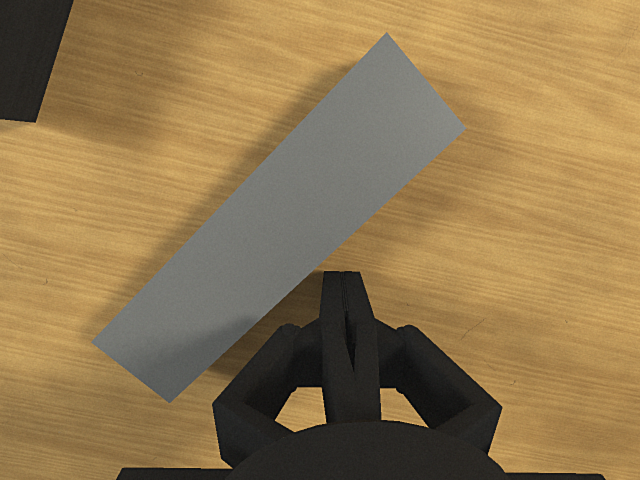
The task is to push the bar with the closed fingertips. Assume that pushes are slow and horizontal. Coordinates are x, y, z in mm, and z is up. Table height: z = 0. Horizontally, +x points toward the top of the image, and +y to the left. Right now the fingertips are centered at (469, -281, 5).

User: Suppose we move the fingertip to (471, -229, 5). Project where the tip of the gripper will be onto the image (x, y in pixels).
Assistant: (234, 284)

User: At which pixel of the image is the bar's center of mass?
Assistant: (268, 235)

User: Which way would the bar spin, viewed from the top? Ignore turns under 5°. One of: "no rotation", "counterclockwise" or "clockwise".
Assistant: clockwise
